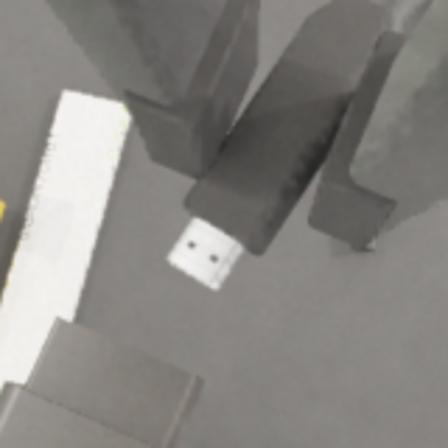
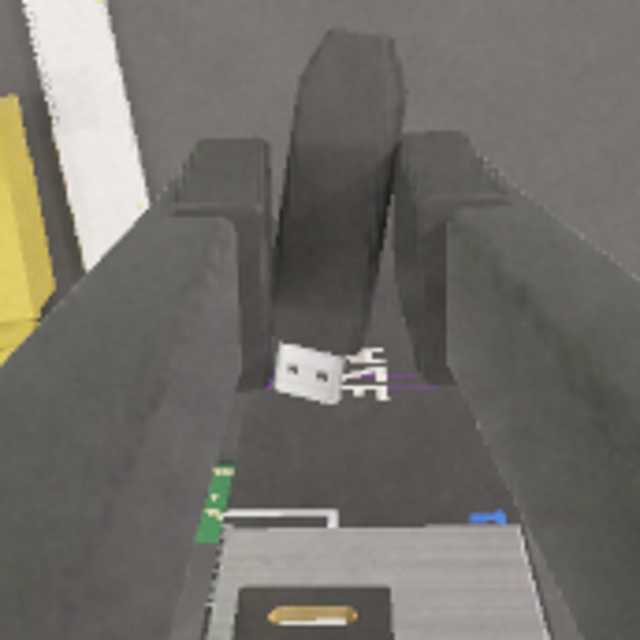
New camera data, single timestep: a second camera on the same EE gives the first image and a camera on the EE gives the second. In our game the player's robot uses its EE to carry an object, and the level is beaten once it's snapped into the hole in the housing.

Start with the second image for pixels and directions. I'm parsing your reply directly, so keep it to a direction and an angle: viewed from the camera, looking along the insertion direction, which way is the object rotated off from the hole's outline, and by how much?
clockwise 13.0°
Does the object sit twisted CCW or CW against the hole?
It sits twisted 13.0° CW.
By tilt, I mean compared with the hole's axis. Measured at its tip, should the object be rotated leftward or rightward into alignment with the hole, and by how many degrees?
Rightward, 10.0°
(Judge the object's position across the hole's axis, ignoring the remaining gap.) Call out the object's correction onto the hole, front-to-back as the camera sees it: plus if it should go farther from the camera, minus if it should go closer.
-26 mm
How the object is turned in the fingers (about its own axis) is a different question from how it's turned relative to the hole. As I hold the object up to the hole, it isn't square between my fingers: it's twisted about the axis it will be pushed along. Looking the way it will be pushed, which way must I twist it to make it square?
Counterclockwise
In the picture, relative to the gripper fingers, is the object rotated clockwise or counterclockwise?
It's rotated clockwise.
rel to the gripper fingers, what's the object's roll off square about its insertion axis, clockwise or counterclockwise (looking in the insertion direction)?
clockwise
